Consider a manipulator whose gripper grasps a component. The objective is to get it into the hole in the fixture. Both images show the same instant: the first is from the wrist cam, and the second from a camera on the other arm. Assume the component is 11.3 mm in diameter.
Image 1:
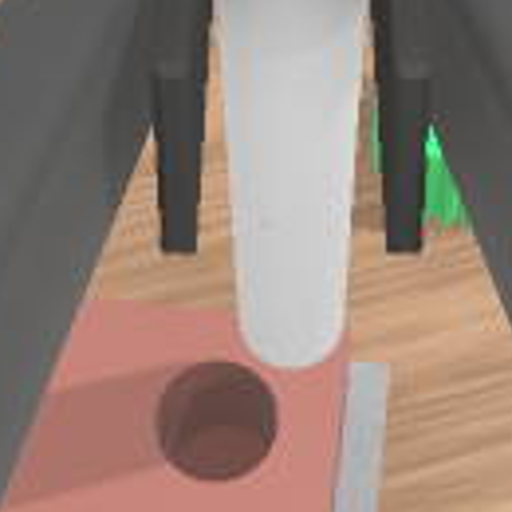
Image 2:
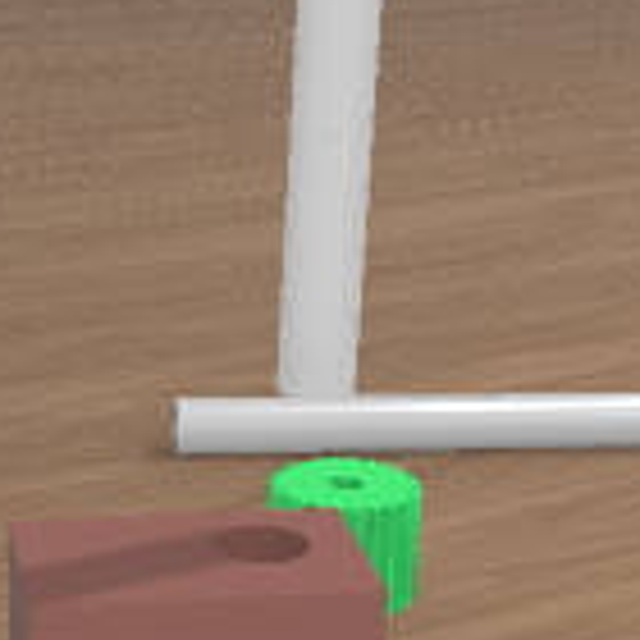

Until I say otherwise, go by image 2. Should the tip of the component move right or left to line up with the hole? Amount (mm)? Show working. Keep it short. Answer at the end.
Tip at (315, 389), hole at (261, 544)
Gap along the axis ≈ 21.9 mm
Pushed straight in, it lands at (309, 528)
Its miss has a component of 47.1 px right
Scale that way ≈ 6.75 px/mm
Offset = 47.1 / 6.75 = 7.0 mm
Final answer: 7.0 mm left
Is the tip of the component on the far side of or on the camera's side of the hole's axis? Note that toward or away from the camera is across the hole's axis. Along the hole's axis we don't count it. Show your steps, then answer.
Image 2: tip at (315, 389), hole at (261, 544)
Image 1: tip at (291, 317), hole at (216, 420)
Let g be the gap along the axis, d the offset away from image 2's camera, and s the offset to the right in image 2
s ≈ 7.0 mm
In image 2 it looks 22.9 mm out along the axis: 0.93 g + 0.38 d = 22.9
In image 1 it looks 9.4 mm out along the axis: 0.31 g + 0.83 d - 0.46 s = 9.4
Solving: g = 21.7 mm, d = 7.1 mm
Final answer: far side
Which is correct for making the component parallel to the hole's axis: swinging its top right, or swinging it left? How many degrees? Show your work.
Tip at (315, 389)
50 mm back along its center line: (336, 41)
If it were straight, that would be at (331, 40)
The difference has a component of 5.3 px right
At about 7.33 px/mm, that's 5.3 / 7.33 = 0.7 mm
Its top leans asin(0.7 / 50) = 1° that way, so its tip points left
Final answer: 1° left
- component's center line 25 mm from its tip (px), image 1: (291, 228)
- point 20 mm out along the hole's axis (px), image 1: (208, 361)
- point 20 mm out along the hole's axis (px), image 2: (266, 414)
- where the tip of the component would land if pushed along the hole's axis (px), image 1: (292, 385)
